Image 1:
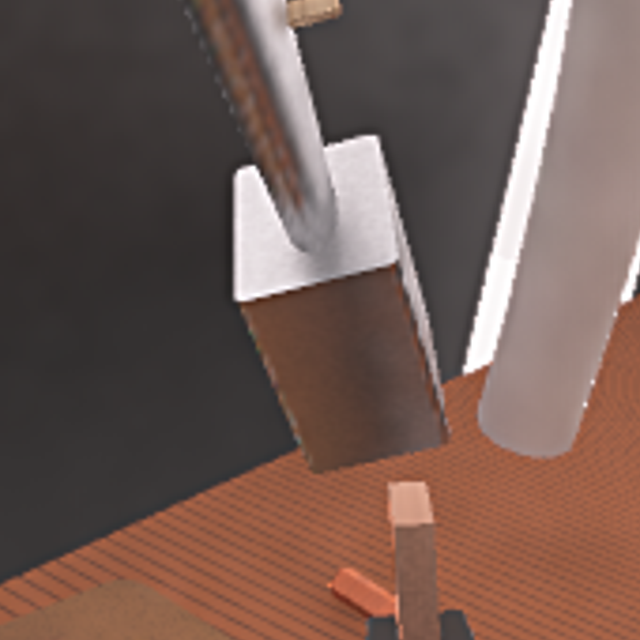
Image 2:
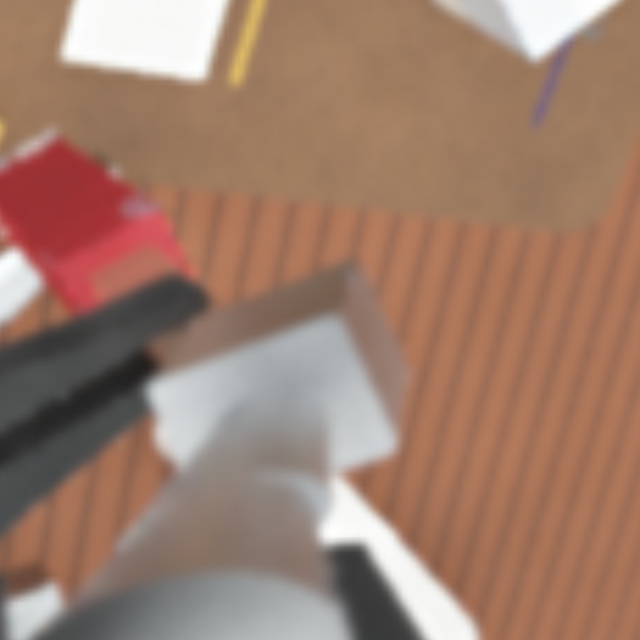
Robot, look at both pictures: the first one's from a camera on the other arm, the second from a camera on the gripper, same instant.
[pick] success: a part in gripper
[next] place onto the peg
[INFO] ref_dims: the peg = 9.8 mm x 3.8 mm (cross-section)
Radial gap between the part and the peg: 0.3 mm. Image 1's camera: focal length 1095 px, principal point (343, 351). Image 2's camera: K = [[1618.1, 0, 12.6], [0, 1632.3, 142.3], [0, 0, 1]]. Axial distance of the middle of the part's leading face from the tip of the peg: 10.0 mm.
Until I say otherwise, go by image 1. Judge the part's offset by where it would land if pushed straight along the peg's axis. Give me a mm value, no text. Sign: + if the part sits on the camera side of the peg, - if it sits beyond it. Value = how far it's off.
-5.6

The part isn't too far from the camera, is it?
Yes, it is.

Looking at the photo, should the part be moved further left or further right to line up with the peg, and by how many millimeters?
Further right, 3.1 mm

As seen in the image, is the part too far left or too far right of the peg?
Too far left

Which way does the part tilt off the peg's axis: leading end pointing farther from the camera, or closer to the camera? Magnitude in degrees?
25.9° farther

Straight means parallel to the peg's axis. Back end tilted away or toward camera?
toward

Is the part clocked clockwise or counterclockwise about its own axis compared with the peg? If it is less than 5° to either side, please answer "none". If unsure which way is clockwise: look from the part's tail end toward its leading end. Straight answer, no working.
none

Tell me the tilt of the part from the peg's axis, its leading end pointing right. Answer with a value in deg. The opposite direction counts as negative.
10.6

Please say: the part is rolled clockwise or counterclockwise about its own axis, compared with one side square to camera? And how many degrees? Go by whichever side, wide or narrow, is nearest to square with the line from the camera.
8.3° clockwise
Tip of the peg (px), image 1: (410, 502)
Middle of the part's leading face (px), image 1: (371, 389)
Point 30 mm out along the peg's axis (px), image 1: (392, 197)
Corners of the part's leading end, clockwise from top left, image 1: (302, 340), (426, 310), (452, 445), (310, 478)
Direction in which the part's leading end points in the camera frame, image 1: [0.25, 0.71, 0.66]
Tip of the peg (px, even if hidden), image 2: (232, 368)
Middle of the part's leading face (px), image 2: (298, 347)
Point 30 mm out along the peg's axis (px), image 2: (337, 463)
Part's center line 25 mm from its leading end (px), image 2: (266, 426)
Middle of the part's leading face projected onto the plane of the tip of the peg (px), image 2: (265, 321)
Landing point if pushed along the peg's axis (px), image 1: (378, 481)
